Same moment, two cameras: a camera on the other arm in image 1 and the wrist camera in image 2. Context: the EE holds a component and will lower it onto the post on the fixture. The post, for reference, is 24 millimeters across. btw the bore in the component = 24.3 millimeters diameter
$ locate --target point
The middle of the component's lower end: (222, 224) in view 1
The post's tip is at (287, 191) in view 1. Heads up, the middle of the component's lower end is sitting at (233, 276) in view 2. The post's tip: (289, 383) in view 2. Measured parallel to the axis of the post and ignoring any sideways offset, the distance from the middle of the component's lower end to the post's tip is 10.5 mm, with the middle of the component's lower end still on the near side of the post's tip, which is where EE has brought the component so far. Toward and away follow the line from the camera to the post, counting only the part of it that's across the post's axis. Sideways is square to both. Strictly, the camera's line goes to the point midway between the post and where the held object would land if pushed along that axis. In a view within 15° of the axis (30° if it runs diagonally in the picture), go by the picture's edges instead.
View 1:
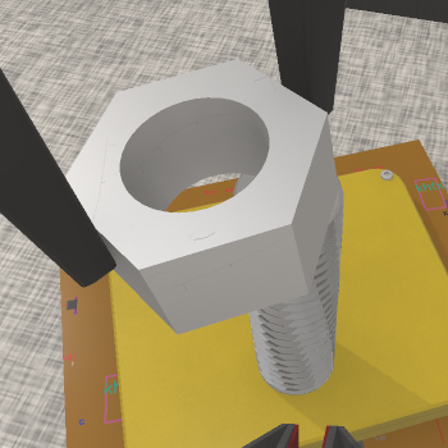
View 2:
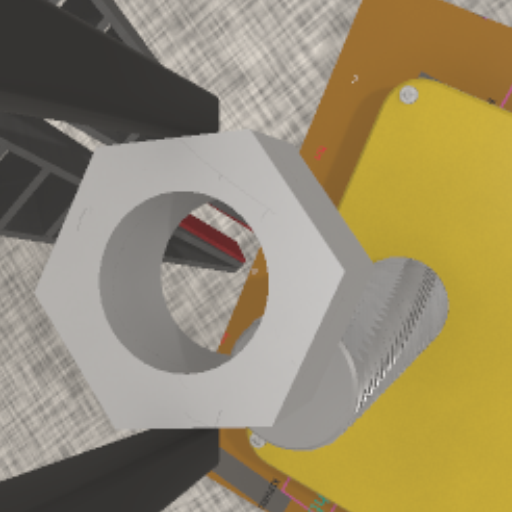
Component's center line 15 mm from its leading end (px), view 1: (202, 172)
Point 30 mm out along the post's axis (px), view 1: (283, 84)
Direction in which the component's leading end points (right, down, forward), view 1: [0.12, 0.64, 0.76]
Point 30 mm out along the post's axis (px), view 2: (212, 437)
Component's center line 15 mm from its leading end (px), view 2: (196, 280)
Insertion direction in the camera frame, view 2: [0.35, -0.09, 0.93]
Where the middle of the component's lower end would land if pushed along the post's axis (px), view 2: (259, 267)
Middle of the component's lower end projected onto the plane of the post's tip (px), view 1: (228, 256)
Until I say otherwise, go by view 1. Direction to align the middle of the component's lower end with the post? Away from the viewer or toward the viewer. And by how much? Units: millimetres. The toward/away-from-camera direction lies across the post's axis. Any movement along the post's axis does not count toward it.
14.4 mm away
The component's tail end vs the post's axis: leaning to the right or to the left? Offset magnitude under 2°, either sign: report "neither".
Left
